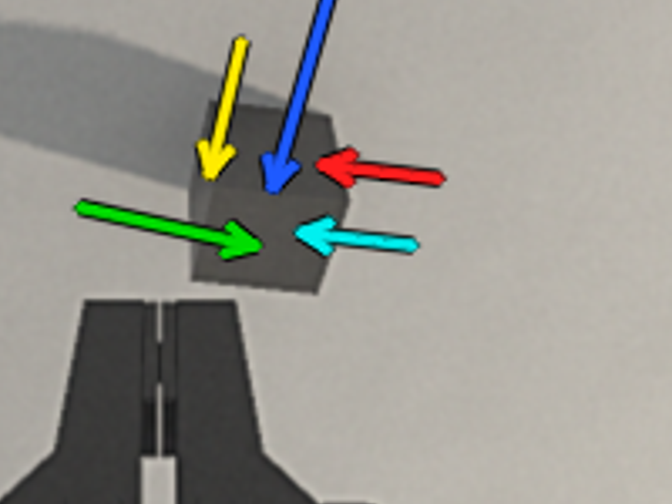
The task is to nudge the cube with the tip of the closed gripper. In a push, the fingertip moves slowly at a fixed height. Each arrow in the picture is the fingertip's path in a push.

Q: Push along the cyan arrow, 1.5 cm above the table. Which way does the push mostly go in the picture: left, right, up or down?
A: left

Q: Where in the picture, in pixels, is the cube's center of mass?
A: (262, 196)

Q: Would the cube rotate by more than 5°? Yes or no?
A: Yes
